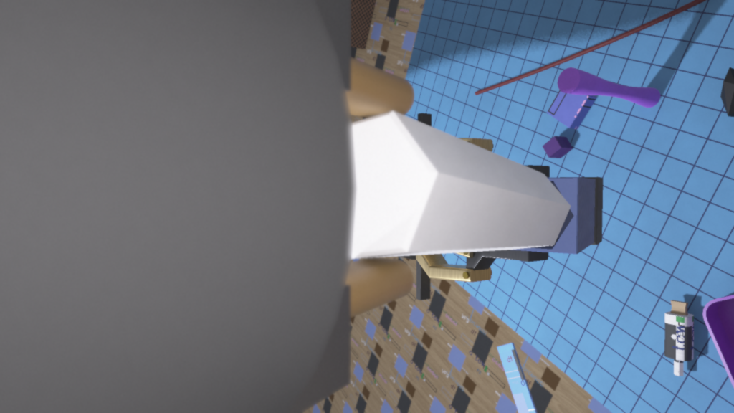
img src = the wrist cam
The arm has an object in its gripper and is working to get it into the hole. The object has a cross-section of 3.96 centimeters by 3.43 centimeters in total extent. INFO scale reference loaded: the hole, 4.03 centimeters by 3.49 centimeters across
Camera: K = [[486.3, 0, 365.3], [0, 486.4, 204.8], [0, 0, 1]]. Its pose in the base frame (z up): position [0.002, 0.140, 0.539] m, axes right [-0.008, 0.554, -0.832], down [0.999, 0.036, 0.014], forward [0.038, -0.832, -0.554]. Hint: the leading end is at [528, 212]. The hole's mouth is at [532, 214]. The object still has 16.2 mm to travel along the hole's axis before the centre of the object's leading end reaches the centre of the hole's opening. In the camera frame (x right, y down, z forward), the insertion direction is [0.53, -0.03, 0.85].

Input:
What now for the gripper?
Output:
Tilt the object's back end 2° to the right and 5° toward the bottom of the picture, pivoting on its leading end. Twist it 10° clockwise, as seen from its back end. Shift the object 2 mm to the left and 2 mm toward the bottom of the picture. Then push it straight in.
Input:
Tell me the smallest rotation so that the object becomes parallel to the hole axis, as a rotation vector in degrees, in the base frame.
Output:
[-2, 4, -2]
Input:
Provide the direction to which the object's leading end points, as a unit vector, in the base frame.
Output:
[0.08, -0.37, -0.92]
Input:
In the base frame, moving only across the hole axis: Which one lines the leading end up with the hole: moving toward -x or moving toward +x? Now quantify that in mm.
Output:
2 mm +x
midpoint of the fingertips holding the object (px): [387, 188]
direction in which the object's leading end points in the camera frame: [0.56, 0.06, 0.82]
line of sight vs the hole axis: 13°
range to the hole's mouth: 26.7 cm
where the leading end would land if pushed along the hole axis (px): [536, 210]
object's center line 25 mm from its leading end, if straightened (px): [514, 214]
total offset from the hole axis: 3 mm
